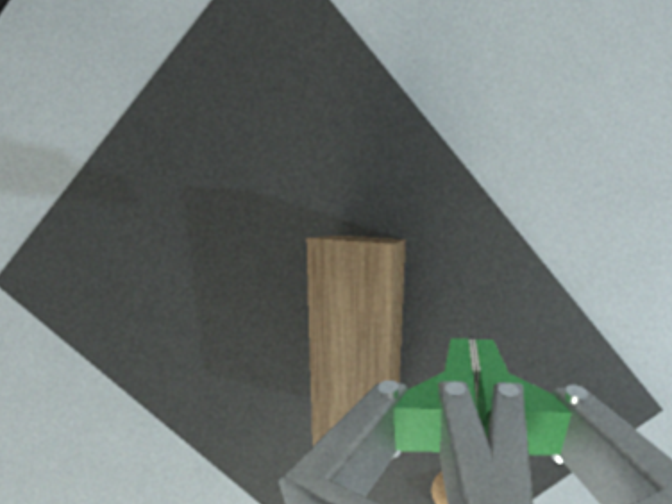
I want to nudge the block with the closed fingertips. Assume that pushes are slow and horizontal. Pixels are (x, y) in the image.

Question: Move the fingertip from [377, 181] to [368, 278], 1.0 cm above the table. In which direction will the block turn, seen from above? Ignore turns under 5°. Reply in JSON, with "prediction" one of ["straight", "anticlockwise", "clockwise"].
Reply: {"prediction": "straight"}
